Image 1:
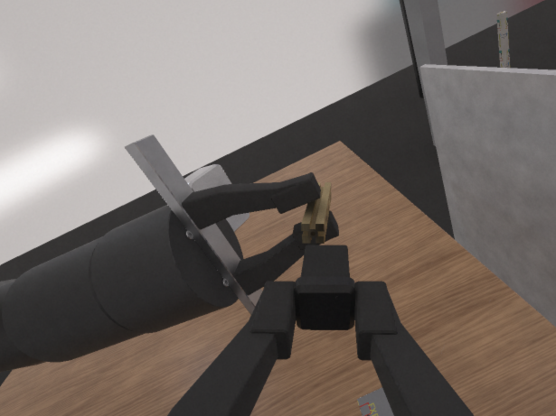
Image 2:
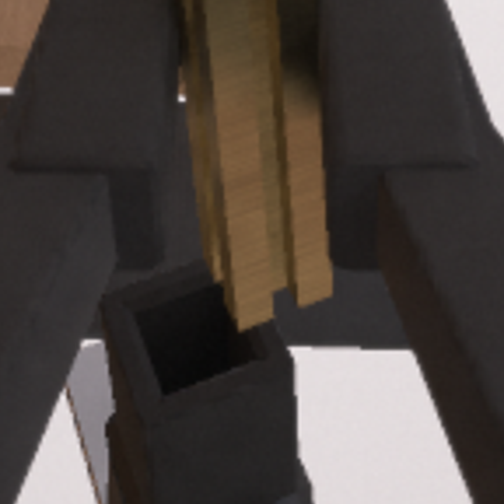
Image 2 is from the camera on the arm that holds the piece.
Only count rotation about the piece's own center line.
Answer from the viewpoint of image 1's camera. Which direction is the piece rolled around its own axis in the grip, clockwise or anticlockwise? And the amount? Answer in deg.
22.7 degrees clockwise
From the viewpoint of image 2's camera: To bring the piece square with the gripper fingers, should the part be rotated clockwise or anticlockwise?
Clockwise
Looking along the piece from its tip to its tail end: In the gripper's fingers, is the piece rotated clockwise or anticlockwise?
Clockwise
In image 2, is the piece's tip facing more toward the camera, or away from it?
Away
